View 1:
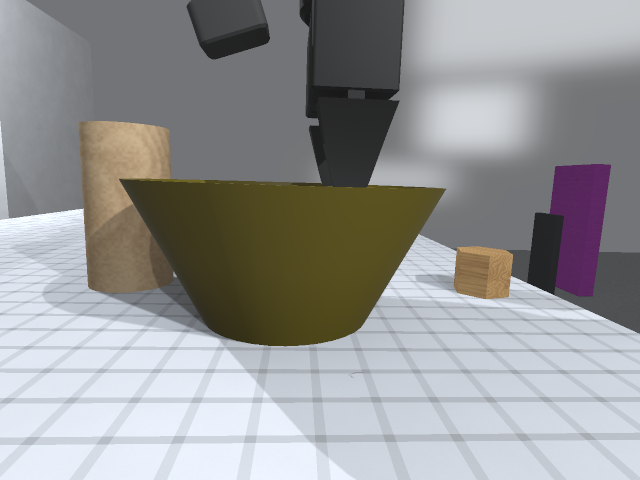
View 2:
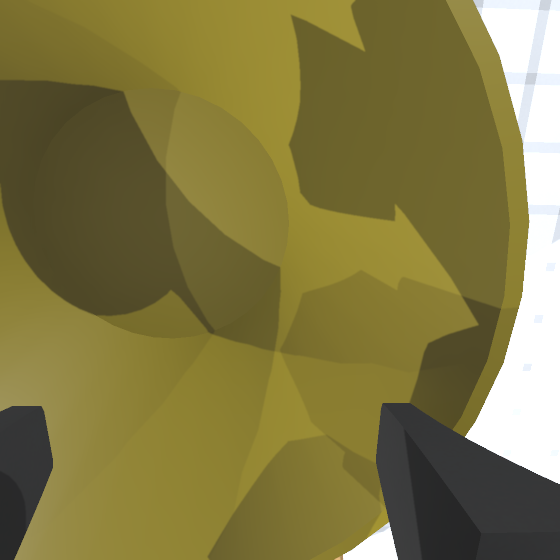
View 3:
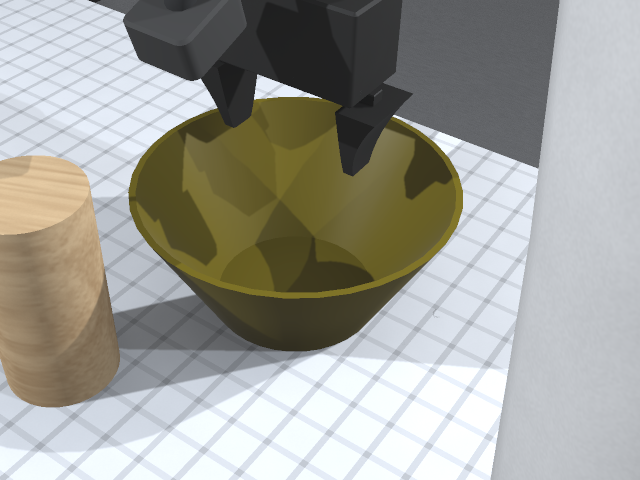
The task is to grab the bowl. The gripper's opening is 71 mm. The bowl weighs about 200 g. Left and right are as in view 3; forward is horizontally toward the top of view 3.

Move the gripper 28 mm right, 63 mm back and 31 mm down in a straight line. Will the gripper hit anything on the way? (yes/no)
yes
